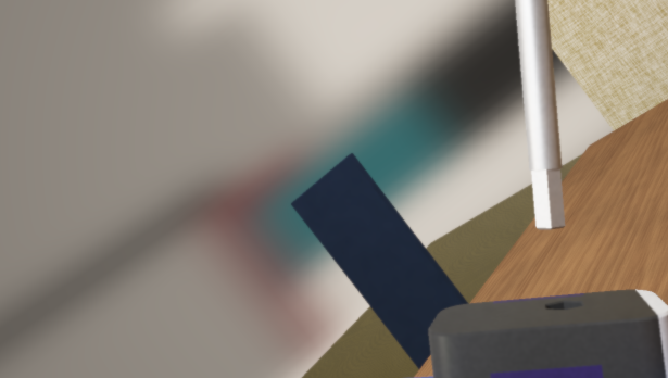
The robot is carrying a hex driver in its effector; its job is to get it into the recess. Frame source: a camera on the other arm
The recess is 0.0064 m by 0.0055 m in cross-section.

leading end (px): (550, 227)
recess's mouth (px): (564, 304)
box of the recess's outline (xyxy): [546, 300, 582, 309]
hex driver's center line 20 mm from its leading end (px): (540, 110)
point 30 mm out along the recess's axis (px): (541, 119)
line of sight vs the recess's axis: 77.7°
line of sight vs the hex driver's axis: 83.2°
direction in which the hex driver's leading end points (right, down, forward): [0.08, 1.00, -0.02]
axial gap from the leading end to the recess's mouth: 11.9 mm
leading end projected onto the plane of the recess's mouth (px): (559, 297)

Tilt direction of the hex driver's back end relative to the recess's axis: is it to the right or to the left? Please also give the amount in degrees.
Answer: 2.1° right

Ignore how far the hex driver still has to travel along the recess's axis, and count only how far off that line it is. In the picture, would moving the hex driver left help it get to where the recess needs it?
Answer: No

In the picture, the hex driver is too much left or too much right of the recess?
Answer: Too much left

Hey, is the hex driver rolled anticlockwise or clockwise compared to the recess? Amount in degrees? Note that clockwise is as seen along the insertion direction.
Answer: 0.1° clockwise

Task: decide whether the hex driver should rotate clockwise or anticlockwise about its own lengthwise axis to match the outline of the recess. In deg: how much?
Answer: 0.1° anticlockwise

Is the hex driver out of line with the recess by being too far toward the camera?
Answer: No

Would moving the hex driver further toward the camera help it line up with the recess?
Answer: Yes
